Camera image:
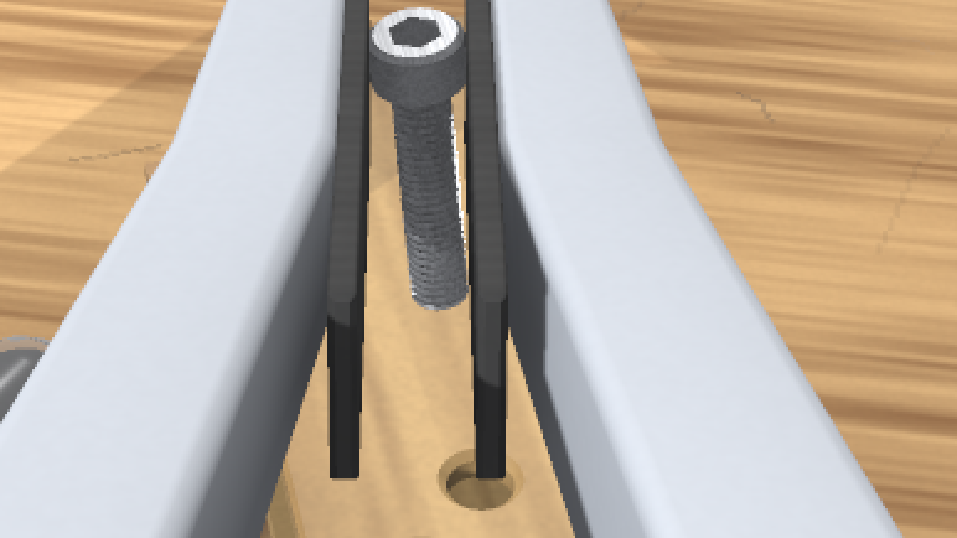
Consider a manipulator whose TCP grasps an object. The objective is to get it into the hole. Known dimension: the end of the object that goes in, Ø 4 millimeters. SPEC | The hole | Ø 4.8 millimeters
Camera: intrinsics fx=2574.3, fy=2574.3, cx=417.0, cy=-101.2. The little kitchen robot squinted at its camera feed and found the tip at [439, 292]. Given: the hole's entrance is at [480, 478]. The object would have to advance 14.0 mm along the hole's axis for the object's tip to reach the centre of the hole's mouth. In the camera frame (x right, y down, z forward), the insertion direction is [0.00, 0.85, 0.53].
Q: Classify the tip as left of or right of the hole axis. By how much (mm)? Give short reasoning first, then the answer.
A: Tip at [439, 292], hole at [480, 478]
Gap along the axis ≈ 14.0 mm
Pushed straight in, it lands at [439, 445]
Its miss has a component of 42.0 px left
Scale that way ≈ 14.33 px/mm
Offset = 42.0 / 14.33 = 2.9 mm
Answer: left, 2.9 mm
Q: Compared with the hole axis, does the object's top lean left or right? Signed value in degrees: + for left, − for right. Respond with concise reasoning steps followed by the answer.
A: Tip at [439, 292]
20 mm back along its center line: [416, 50]
If it were straight, that would be at [441, 50]
The difference has a component of 24.7 px left
At about 15.78 px/mm, that's 24.7 / 15.78 = 1.6 mm
Its top leans asin(1.6 / 20) = 5° that way, so its tip points right
Answer: +5
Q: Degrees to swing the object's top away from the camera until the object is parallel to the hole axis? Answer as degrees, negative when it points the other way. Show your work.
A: If it were straight, the object would be seen about 49° from end-on
It's seen about 50° from end-on
Its top leans 50 - 49 = 1° farther from the camera, so its tip points closer to the camera
Answer: -1
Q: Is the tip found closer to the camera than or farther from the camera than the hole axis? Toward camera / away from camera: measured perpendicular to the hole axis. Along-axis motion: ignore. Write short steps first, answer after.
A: Tip at [439, 292], hole at [480, 478]
Gap along the axis ≈ 14.0 mm
Pushed straight in, it lands at [439, 445]
Its miss has a component of 32.6 px farther from the camera
Scale that way ≈ 10.23 px/mm
Offset = 32.6 / 10.23 = 3.2 mm
Answer: farther
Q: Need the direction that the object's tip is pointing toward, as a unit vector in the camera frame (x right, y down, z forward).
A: [0.08, 0.85, 0.52]
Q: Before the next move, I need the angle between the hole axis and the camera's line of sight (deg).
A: 45 degrees
